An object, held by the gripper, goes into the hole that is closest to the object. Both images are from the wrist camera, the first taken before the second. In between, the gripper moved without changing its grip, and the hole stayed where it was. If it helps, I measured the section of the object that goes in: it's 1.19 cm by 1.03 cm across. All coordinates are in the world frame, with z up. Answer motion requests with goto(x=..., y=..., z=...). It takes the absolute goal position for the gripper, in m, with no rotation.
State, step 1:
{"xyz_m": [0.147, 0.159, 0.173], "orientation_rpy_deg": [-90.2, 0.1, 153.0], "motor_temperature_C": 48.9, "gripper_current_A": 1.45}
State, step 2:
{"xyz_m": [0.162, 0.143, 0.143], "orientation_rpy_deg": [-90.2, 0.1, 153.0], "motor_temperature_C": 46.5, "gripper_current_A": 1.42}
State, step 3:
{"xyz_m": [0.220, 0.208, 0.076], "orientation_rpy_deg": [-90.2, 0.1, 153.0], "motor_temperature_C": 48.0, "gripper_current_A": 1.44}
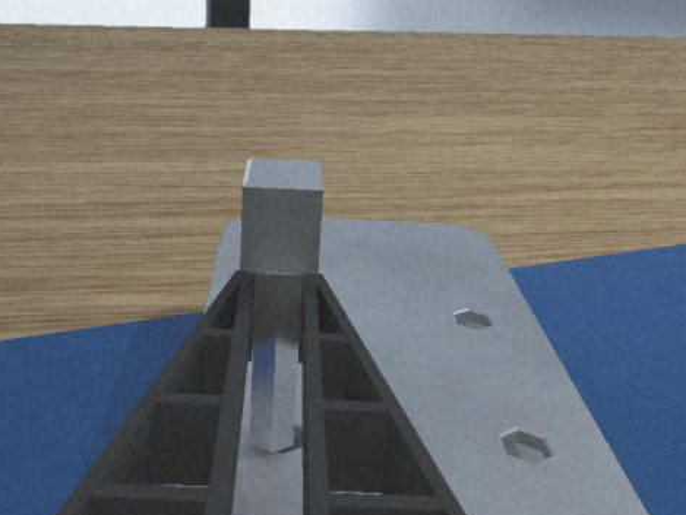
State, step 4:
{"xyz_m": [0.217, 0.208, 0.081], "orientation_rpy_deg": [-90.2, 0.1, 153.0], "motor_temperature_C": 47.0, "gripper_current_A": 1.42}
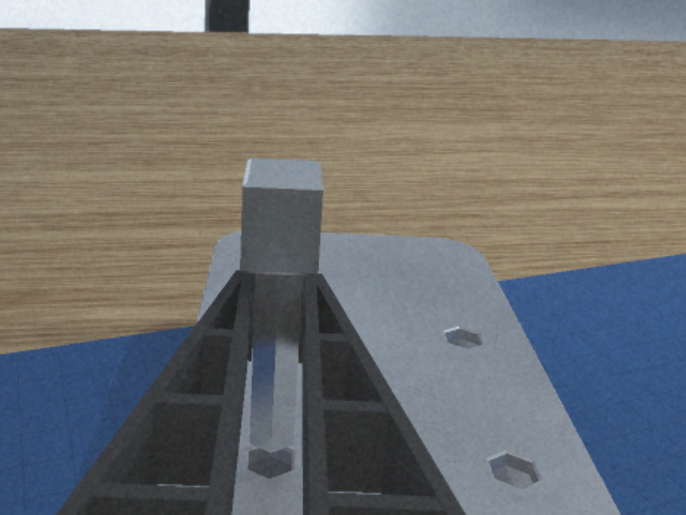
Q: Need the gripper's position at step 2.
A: [0.162, 0.143, 0.143]
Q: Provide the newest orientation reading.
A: [-90.2, 0.1, 153.0]
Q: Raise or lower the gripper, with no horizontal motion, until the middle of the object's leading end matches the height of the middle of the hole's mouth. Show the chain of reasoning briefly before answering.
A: Now at [0.217, 0.208, 0.081]
Move by [0.000, 0.000, -0.006]
x: 0.217 + 0.000 = 0.217
y: 0.208 + 0.000 = 0.208
z: 0.081 - 0.006 = 0.075
Answer: goto(x=0.217, y=0.208, z=0.075)
